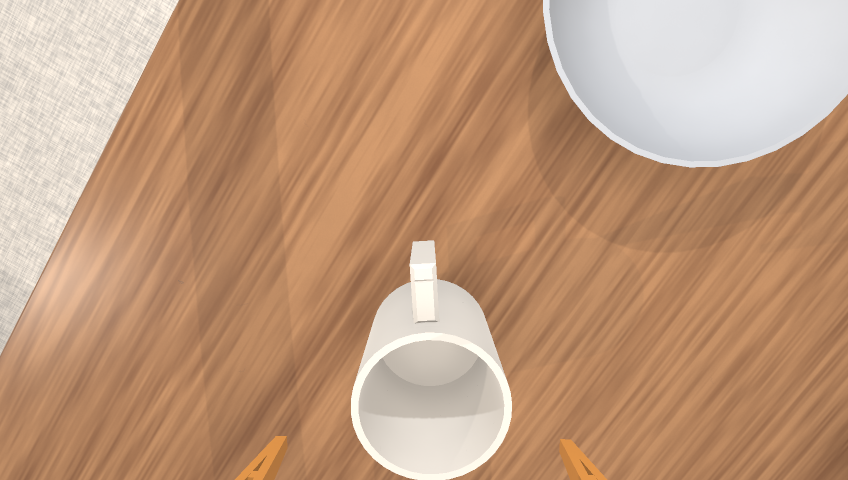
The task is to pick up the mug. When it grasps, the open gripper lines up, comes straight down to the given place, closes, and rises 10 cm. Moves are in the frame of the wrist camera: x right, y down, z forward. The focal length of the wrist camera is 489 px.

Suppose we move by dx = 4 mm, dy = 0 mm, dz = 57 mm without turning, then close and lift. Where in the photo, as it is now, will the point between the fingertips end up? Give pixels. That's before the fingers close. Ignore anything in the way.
(431, 392)

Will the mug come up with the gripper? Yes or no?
Yes
